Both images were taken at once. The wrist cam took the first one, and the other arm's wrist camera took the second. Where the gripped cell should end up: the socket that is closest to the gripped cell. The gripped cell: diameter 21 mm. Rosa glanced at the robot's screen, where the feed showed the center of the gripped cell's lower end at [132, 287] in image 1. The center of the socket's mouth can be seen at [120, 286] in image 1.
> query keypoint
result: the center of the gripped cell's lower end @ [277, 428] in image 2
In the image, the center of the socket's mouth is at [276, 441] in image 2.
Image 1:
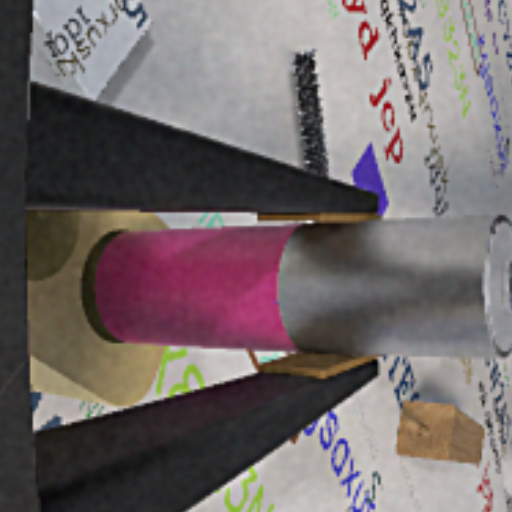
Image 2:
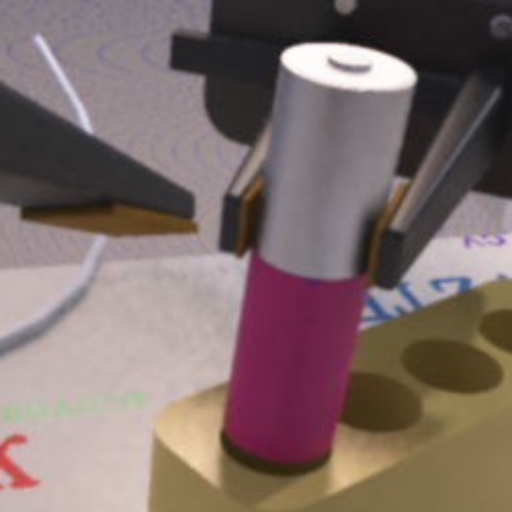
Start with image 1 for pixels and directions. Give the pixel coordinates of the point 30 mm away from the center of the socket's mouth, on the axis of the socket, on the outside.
[255, 294]
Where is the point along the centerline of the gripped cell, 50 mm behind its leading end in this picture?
[380, 287]
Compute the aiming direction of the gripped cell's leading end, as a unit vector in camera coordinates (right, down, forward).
[-0.90, 0.04, 0.43]
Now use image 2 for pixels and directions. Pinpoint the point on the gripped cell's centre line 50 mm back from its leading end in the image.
[325, 183]
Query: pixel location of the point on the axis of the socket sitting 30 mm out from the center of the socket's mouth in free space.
[296, 302]
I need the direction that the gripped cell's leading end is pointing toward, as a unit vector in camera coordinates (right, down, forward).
[-0.10, 0.84, 0.53]
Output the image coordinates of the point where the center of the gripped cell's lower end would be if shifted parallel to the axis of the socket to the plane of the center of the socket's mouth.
[276, 441]
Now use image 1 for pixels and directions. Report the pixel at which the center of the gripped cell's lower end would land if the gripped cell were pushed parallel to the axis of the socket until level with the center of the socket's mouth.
[120, 286]
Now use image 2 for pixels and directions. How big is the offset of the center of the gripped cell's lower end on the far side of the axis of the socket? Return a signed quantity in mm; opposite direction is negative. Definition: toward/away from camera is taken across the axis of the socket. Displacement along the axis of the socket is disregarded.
0.0
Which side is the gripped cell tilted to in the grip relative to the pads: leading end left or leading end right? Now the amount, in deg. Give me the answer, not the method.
left, 2.4 degrees
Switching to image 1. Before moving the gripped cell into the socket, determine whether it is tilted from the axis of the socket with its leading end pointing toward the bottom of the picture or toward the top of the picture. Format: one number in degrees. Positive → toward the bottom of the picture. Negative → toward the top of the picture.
2.3
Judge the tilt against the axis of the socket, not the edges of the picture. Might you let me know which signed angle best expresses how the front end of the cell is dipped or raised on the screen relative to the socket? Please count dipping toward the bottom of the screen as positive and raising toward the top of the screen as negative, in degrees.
+2.3°
